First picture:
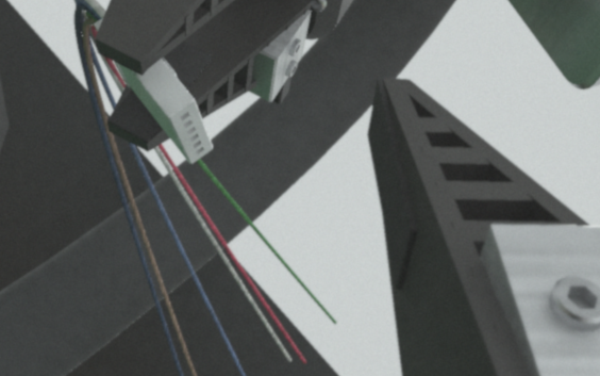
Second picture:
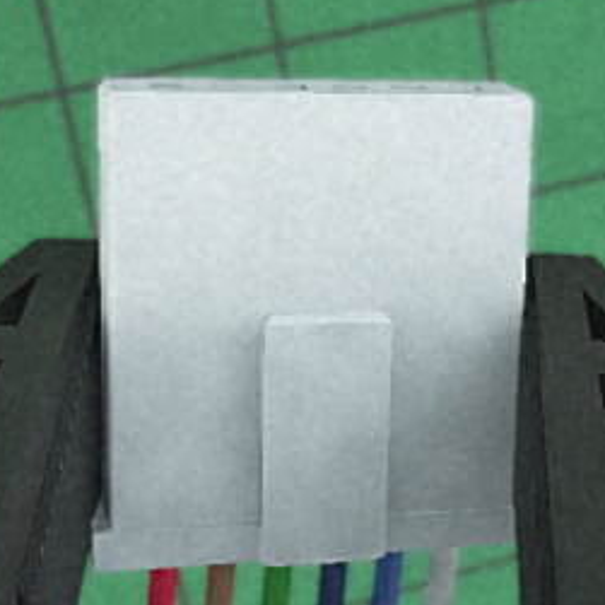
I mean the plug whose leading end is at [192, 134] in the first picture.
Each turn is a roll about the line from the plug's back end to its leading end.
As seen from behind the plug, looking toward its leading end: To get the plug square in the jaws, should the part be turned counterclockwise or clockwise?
Counterclockwise
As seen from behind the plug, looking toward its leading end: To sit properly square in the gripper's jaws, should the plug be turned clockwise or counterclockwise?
Counterclockwise
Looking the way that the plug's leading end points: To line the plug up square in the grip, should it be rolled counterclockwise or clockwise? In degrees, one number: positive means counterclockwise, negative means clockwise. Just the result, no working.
13
